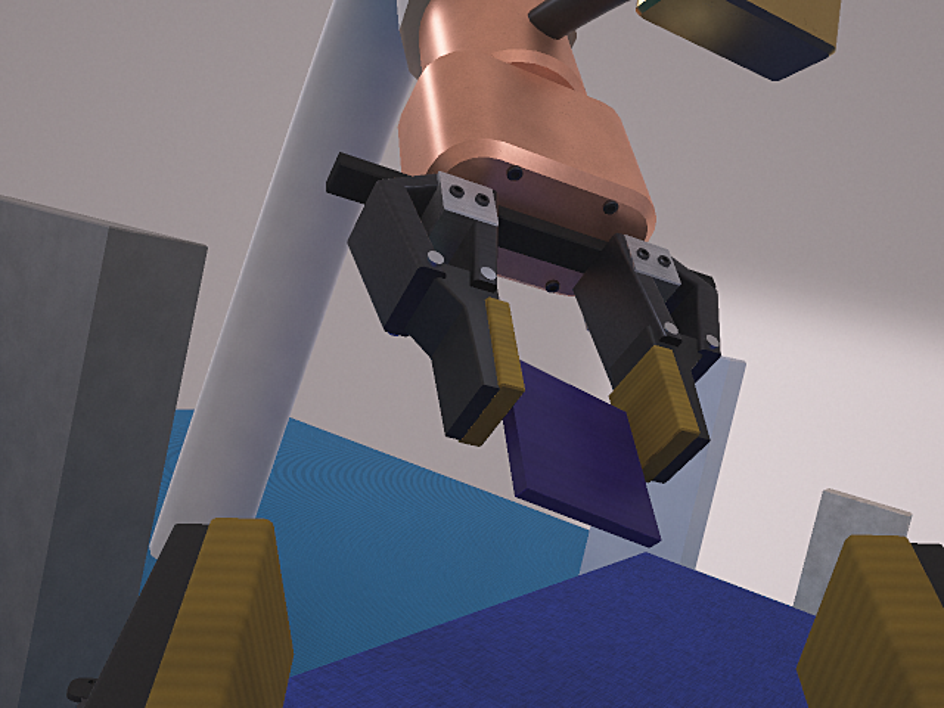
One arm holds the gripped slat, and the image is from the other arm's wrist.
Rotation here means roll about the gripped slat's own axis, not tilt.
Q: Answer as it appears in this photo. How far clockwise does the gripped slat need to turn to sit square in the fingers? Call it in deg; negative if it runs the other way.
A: -13
